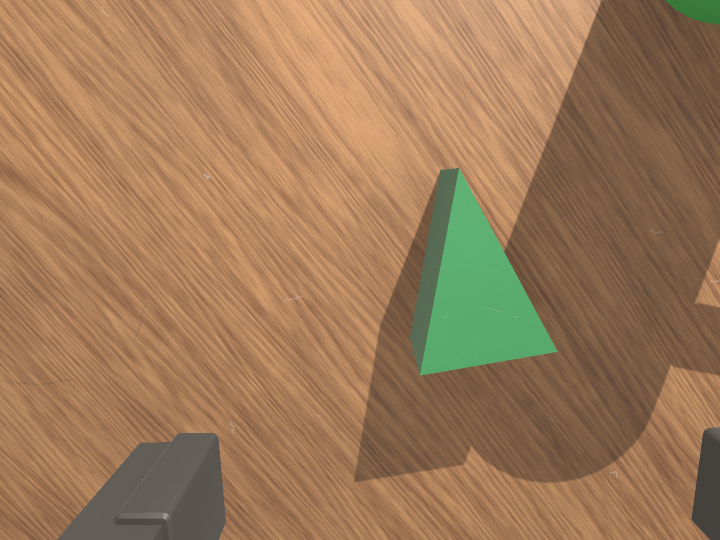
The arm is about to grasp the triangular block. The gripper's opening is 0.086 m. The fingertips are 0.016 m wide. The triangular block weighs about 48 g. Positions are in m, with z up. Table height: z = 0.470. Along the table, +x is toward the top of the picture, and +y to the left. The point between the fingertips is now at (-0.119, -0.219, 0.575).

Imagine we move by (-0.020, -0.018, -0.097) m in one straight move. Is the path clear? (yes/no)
yes
